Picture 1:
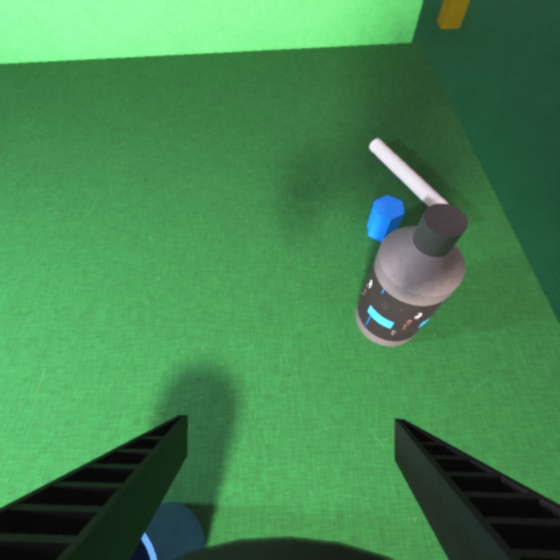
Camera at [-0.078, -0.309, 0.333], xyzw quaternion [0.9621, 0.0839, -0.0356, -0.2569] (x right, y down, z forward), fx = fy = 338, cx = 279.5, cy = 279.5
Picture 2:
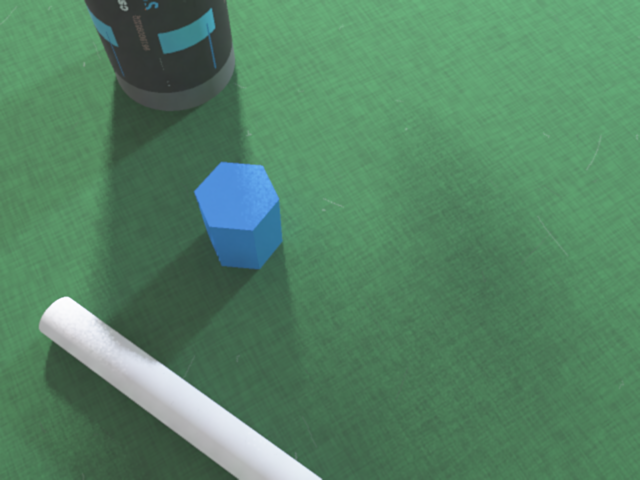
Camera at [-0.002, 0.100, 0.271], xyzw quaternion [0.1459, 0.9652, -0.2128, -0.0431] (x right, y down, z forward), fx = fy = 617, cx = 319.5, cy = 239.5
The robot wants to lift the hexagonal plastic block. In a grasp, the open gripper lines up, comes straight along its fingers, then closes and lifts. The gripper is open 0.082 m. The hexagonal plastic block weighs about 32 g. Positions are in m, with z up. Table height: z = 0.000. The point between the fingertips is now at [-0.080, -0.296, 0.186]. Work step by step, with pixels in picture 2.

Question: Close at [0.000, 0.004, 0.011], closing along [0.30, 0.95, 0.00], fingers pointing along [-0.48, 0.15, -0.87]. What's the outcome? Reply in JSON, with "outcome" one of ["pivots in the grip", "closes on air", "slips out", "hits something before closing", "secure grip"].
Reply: Open fingertips: [231, 396] and [242, 220]
Their height above the table: 0.011 m
Way in: a finger hits the hexagonal plastic block at [200, 186].
Answer: {"outcome": "hits something before closing"}
